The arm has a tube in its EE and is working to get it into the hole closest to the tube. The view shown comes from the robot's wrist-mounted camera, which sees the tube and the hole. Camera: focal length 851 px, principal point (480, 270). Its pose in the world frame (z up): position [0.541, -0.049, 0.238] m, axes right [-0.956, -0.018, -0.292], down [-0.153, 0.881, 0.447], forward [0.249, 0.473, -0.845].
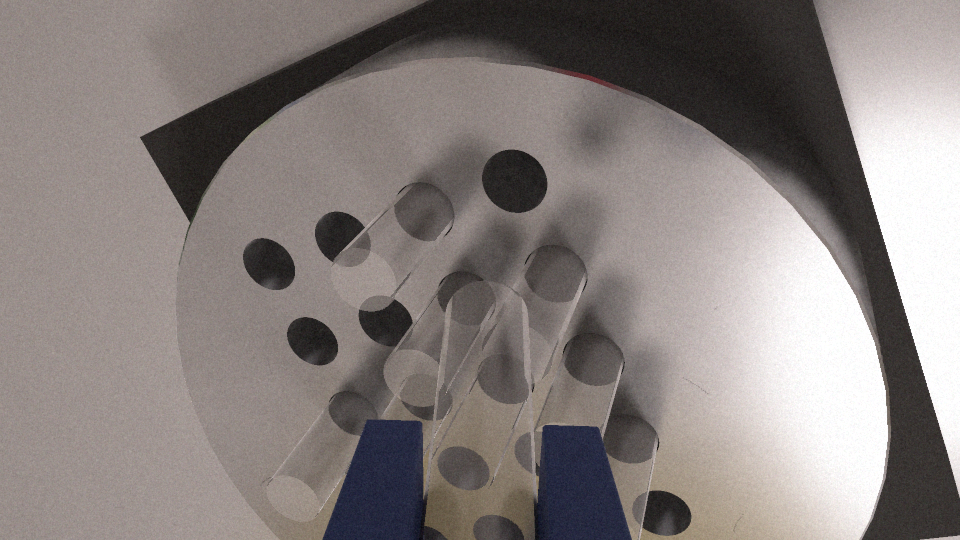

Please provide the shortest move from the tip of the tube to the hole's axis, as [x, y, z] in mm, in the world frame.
[7.6, -4.2, 0.0]
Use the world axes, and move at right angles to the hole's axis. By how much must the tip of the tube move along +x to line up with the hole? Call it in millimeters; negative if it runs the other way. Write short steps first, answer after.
Move right ≈ -7.5 mm, along [-1.00, -0.02, 0.00]
Move toward the bottom of the picture ≈ -4.3 mm, along [-0.02, 1.00, 0.00]
x: -7.5 × -1.0 + -4.3 × -0.02 = 7.6 mm
Answer: 7.6
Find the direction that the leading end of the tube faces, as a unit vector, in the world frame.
[0.27, 0.00, -0.96]
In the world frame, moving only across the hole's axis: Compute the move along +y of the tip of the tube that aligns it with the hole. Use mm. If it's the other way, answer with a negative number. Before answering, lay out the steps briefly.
Move right ≈ -7.5 mm, along [-1.00, -0.02, 0.00]
Move toward the bottom of the picture ≈ -4.3 mm, along [-0.02, 1.00, 0.00]
y: -7.5 × -0.02 + -4.3 × 1.0 = -4.1 mm
Answer: -4.1
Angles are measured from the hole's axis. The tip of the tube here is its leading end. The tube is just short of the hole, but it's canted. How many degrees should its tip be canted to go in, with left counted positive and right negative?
-16°
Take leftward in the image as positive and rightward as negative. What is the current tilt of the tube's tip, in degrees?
16°
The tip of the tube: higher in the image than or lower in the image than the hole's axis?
lower
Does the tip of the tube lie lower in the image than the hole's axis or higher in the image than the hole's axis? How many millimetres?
lower, 4.3 mm
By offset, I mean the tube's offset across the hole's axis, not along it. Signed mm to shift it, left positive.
7.5 mm
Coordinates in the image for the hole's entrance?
(514, 181)
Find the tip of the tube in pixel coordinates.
(486, 313)
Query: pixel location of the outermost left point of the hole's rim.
(482, 178)
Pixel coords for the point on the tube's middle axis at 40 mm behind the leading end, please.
(480, 489)
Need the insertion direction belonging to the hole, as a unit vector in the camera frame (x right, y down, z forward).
[0.29, -0.45, 0.85]
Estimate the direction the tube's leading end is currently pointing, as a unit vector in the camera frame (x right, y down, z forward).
[0.02, -0.47, 0.88]
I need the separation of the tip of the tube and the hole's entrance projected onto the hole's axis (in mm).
44.8 mm
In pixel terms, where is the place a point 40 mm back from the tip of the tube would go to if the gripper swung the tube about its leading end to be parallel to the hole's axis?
(391, 477)
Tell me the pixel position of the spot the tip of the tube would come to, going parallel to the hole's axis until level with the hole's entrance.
(549, 205)
